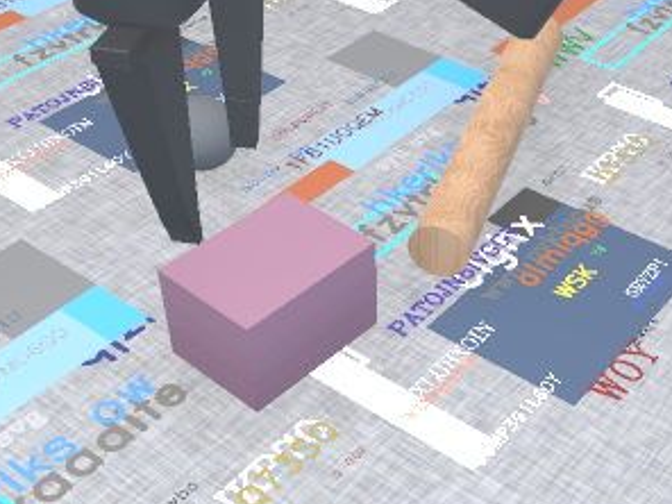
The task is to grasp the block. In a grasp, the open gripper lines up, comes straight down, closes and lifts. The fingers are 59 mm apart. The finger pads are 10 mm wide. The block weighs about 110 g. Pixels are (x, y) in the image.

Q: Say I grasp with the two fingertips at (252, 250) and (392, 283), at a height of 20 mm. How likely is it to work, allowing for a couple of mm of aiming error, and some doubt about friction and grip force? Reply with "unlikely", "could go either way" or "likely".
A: could go either way
